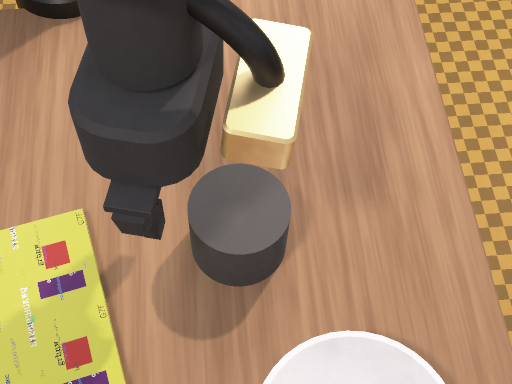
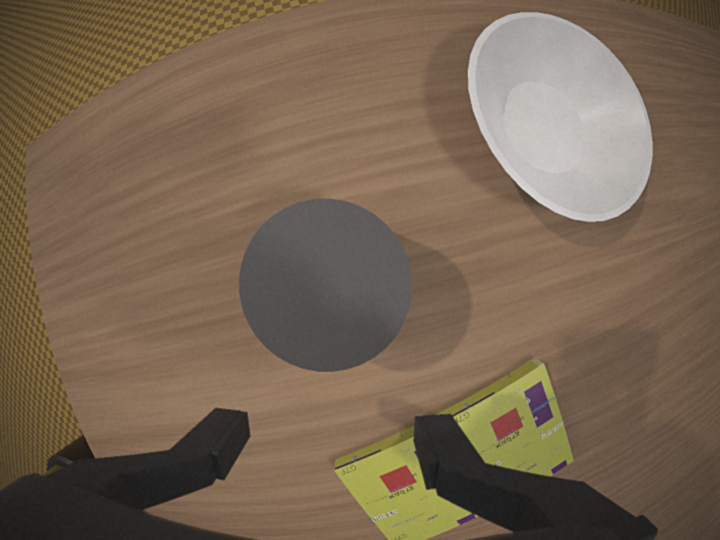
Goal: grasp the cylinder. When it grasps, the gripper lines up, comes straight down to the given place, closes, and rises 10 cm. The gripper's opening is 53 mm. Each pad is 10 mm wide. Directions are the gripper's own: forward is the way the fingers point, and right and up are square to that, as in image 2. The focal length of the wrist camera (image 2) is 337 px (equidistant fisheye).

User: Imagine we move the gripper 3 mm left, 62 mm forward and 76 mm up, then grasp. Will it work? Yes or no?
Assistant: No
